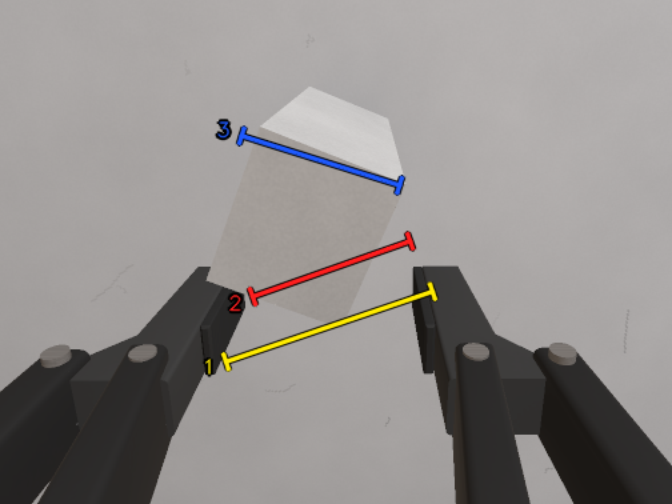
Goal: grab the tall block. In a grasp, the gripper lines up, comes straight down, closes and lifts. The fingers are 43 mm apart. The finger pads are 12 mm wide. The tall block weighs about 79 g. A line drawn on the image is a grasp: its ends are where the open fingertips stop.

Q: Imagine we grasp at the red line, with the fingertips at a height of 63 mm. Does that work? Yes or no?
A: No
